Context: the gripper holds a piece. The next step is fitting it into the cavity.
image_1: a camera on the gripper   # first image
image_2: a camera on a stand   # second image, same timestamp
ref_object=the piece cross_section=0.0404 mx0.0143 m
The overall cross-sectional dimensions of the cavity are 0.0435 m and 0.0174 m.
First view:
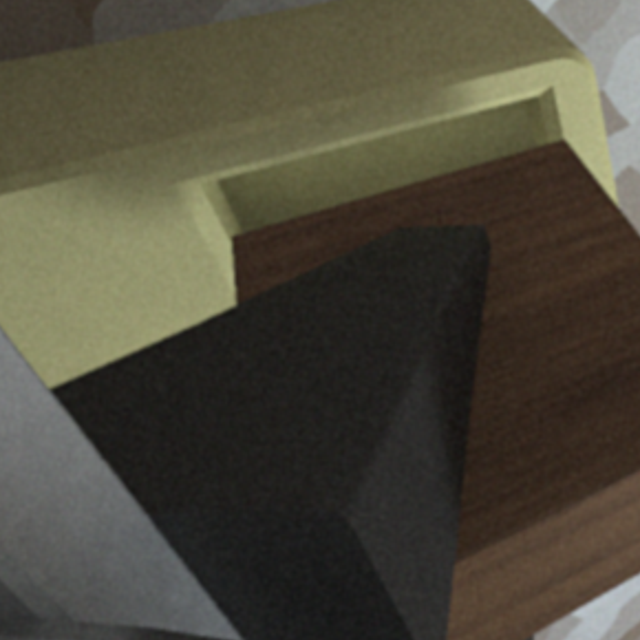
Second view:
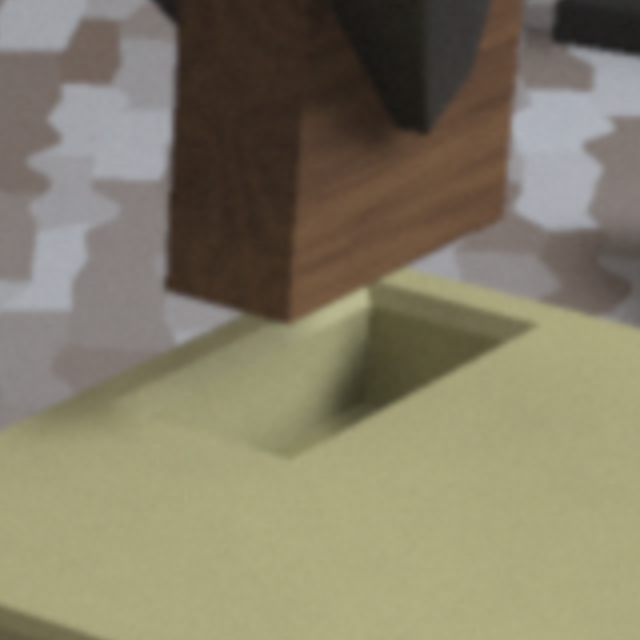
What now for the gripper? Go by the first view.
It's lined up and straight, so guide it straight in.
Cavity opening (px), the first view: (404, 193)
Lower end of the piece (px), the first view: (427, 226)
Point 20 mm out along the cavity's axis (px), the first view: (434, 267)
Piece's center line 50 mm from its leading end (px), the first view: (541, 498)
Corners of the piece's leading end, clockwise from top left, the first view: (230, 235), (564, 137), (581, 219), (276, 323)
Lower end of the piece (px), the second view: (338, 255)
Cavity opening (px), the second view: (330, 363)
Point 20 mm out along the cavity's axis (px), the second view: (343, 172)
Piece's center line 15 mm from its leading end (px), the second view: (348, 109)
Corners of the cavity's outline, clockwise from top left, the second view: (135, 403), (371, 287), (514, 325), (284, 448)
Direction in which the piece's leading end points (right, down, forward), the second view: [-0.03, 0.89, 0.45]
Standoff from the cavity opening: 11 mm
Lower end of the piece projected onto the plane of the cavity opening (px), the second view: (331, 359)
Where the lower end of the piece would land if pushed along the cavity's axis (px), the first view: (411, 188)
